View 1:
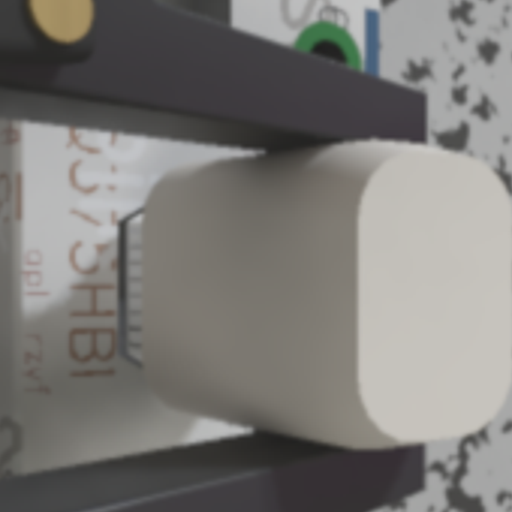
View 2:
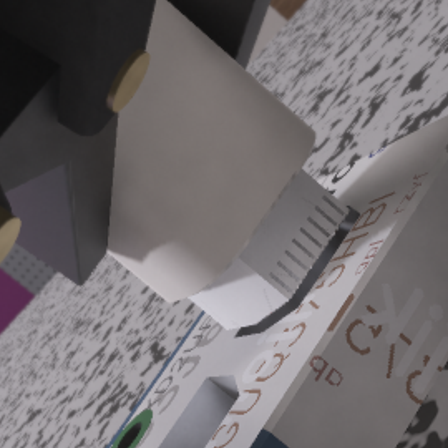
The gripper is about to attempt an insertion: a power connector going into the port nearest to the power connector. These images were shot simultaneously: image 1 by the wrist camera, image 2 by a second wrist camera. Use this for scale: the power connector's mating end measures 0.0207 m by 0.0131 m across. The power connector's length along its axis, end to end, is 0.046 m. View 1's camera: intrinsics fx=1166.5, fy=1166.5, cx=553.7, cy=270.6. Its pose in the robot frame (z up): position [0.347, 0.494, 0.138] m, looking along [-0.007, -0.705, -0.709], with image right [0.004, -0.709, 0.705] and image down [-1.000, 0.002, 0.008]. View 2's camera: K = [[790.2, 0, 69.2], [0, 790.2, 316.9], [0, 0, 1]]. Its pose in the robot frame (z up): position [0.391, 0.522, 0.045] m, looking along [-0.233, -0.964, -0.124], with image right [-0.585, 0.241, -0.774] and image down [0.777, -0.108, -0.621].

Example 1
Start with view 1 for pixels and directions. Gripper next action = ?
It's lined up and straight, so guide it straight in.
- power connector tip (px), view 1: (183, 286)
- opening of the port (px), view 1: (176, 287)
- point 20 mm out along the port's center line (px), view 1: (269, 290)
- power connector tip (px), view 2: (293, 264)
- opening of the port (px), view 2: (300, 269)
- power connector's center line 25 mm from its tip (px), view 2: (146, 139)
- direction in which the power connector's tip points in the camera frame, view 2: [0.77, 0.62, 0.12]
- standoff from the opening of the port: 1.1 mm
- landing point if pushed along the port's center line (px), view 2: (299, 269)
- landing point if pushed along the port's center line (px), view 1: (178, 286)

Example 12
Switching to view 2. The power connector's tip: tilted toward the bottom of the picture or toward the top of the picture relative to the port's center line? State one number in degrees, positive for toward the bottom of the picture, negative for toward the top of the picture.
0

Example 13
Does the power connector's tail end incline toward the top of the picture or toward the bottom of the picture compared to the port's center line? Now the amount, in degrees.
0°

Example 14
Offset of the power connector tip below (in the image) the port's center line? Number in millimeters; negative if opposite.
0.2
